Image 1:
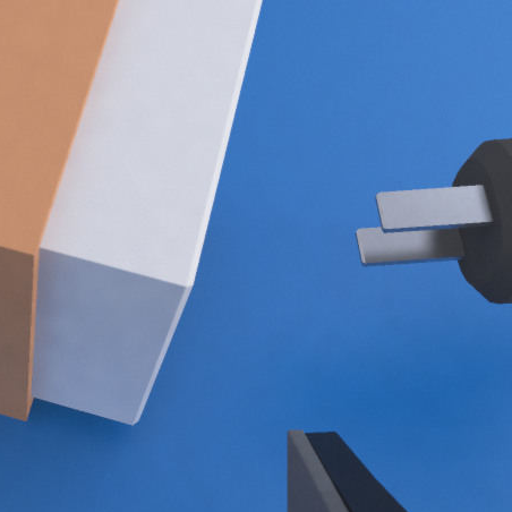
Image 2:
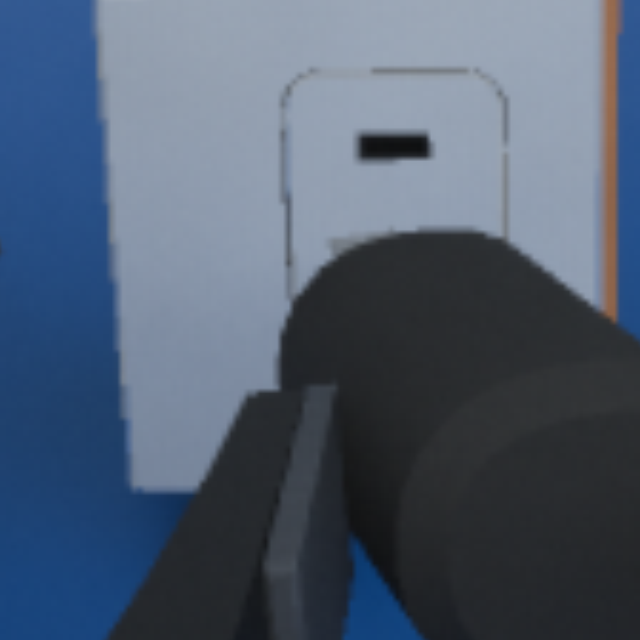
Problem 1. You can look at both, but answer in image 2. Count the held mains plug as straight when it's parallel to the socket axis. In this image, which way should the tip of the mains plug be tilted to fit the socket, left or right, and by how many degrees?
Right, 17 degrees
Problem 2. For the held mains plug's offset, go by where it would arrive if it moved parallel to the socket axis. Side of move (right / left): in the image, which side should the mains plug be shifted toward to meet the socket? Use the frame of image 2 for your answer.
Right
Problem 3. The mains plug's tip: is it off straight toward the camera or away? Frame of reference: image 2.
Away, by 9°.
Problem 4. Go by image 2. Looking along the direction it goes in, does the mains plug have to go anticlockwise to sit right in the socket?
No
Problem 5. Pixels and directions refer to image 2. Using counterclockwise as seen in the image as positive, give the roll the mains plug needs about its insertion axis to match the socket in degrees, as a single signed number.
-2
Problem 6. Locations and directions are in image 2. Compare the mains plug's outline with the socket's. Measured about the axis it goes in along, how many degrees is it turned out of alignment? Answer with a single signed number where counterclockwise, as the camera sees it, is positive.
+2 degrees
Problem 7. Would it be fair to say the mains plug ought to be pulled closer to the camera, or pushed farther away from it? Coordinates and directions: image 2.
pulled
